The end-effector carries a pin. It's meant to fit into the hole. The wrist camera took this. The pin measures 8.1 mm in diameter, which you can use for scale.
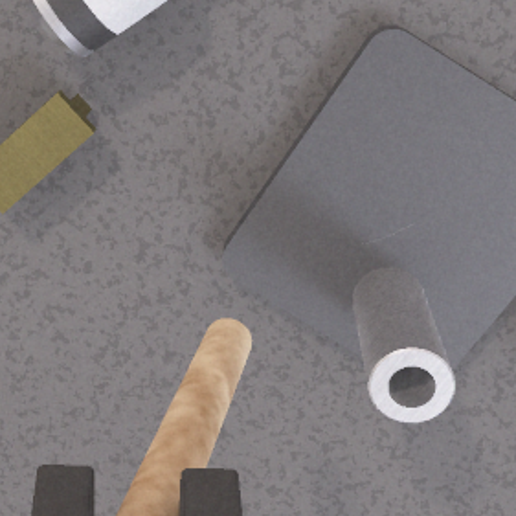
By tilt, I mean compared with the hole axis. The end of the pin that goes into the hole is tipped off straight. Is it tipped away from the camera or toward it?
away

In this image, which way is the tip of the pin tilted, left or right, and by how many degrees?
Right, 8 degrees

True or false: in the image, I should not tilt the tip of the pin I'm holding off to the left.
False

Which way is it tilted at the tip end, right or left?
right

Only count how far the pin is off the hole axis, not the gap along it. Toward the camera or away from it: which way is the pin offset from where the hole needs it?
Toward

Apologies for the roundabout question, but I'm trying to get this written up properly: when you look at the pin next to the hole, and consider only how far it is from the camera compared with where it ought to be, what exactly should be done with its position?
Move it farther from the camera

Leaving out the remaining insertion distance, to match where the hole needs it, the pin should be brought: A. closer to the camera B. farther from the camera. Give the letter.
B

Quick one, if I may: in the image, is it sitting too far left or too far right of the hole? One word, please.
left

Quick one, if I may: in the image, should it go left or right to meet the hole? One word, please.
right
